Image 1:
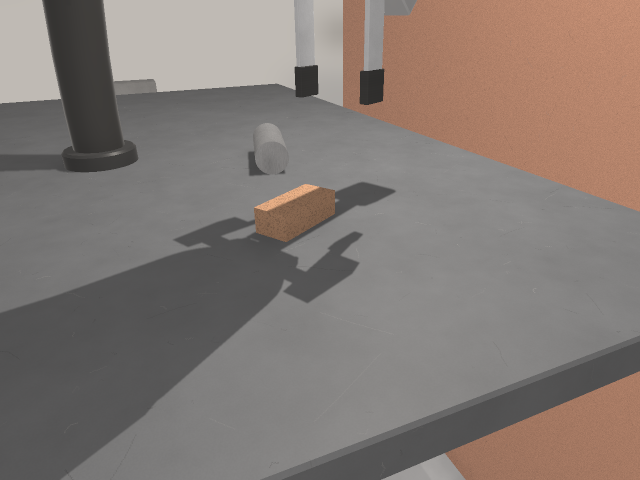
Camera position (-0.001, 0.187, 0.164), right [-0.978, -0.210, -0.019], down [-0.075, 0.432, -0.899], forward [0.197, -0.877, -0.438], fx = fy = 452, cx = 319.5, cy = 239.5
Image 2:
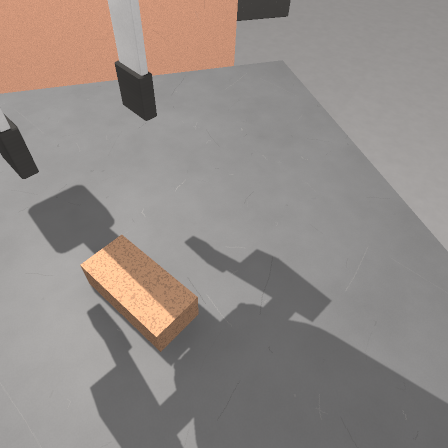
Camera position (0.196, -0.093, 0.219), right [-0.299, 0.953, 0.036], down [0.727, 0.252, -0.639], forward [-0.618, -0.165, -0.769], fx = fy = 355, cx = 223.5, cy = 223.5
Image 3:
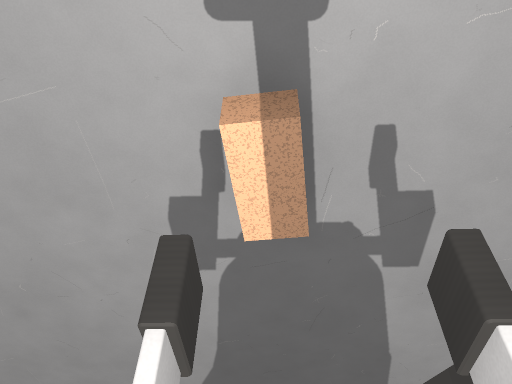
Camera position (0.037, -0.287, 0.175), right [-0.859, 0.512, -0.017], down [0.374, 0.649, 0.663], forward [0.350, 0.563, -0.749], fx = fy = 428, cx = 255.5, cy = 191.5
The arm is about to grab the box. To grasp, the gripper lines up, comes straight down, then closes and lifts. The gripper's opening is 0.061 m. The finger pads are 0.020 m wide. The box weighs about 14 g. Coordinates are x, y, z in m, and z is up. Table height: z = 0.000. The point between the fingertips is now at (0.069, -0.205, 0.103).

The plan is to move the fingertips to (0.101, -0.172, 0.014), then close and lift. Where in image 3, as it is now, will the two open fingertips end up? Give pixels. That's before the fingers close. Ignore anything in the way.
(205, 177) and (331, 174)

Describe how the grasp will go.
It's held firmly, and lifts cleanly.
